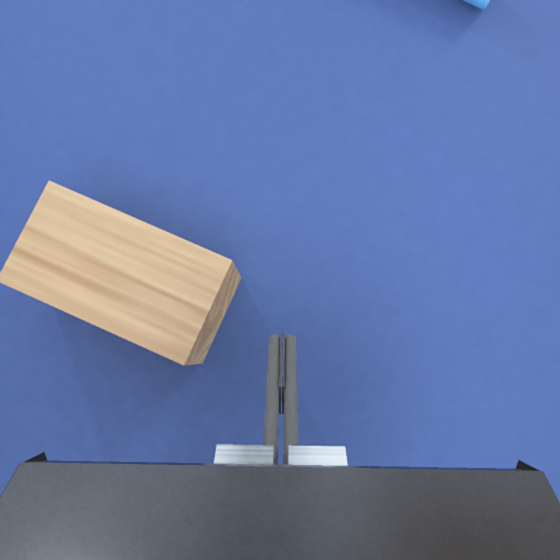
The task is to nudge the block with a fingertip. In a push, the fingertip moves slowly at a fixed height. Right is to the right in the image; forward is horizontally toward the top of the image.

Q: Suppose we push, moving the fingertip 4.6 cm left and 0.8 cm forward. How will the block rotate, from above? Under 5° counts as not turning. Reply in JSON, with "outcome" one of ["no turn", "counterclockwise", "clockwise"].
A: {"outcome": "clockwise"}

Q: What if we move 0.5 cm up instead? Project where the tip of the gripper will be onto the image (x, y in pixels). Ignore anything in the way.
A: [282, 346]

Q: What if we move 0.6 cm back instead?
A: [282, 365]
